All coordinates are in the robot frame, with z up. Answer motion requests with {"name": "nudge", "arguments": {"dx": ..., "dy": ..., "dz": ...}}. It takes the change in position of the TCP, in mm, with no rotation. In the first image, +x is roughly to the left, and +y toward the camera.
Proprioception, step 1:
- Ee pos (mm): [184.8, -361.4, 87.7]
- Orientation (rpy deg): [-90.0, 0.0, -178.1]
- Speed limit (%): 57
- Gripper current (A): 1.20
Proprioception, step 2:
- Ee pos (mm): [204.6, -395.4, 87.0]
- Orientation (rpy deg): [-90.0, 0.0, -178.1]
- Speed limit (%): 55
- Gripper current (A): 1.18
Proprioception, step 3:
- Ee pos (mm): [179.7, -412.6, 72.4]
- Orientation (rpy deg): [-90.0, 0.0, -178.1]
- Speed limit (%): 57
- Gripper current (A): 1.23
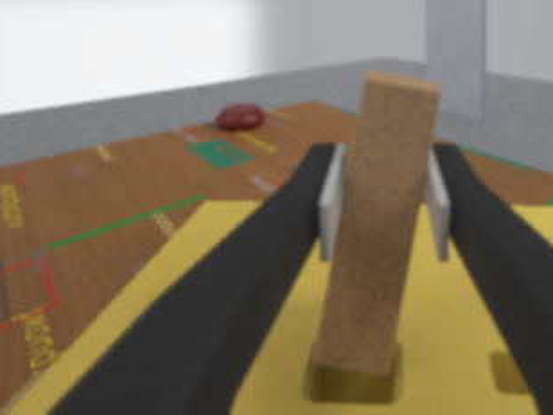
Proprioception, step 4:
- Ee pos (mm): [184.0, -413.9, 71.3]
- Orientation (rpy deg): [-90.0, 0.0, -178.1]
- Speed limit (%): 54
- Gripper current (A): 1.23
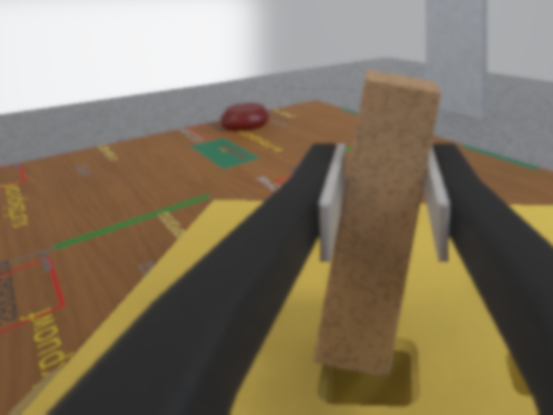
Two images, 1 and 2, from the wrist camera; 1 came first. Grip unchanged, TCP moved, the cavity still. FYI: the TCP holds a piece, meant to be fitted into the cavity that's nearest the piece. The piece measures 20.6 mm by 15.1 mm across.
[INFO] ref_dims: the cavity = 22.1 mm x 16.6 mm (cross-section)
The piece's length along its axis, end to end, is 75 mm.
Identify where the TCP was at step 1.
[184.8, -361.4, 87.7]
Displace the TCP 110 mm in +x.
{"name": "nudge", "arguments": {"dx": 110.0, "dy": 0.0, "dz": 0.0}}
